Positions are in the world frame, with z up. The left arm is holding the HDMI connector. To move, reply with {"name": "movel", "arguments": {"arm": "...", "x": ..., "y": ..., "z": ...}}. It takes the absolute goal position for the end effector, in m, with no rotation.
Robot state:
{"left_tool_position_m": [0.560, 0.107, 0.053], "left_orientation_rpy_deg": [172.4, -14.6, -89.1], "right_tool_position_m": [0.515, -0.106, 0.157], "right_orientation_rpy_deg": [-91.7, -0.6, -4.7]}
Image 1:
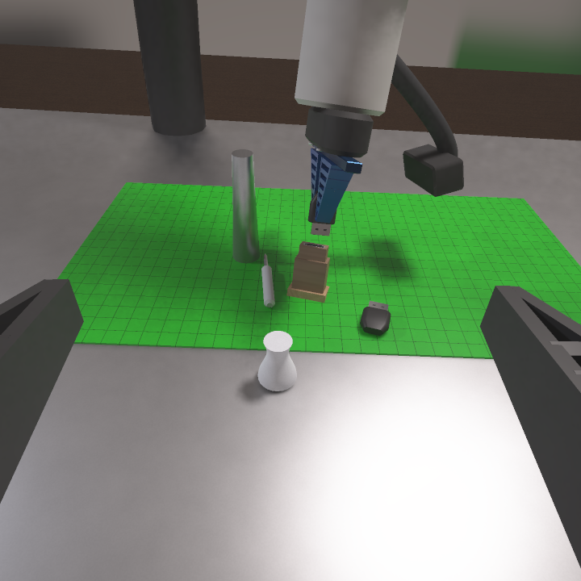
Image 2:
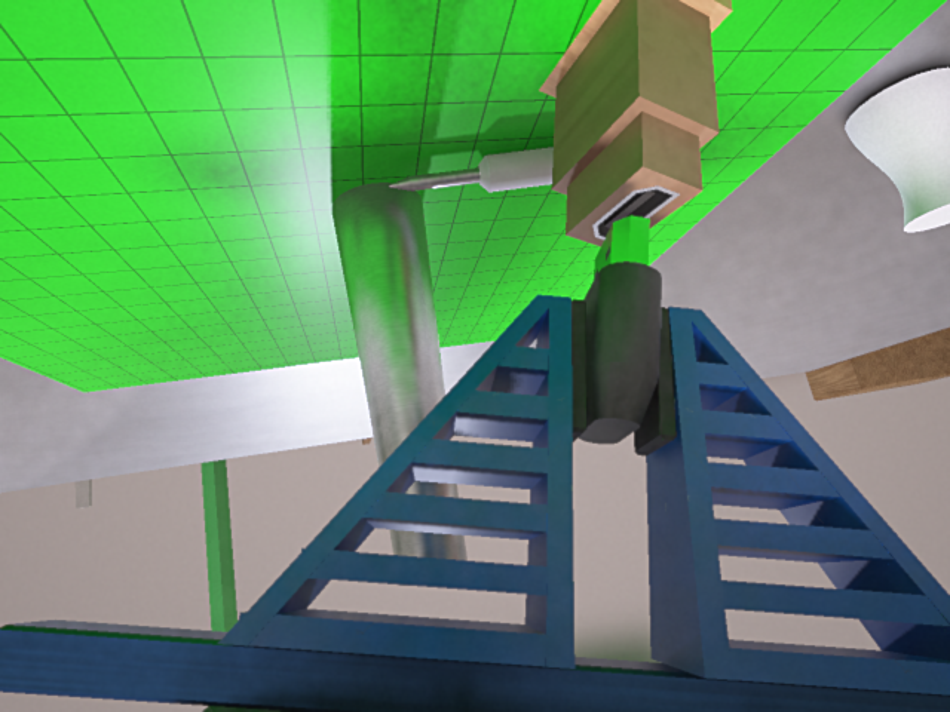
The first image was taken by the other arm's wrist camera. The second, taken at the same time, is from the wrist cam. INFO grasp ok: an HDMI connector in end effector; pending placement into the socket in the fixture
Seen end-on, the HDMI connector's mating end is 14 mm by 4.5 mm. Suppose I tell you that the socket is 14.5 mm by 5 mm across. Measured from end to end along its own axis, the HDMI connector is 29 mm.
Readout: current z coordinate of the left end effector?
0.053
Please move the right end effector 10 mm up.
{"name": "movel", "arguments": {"arm": "right", "x": 0.515, "y": -0.106, "z": 0.167}}
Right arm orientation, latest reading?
[-91.7, -0.6, -4.7]
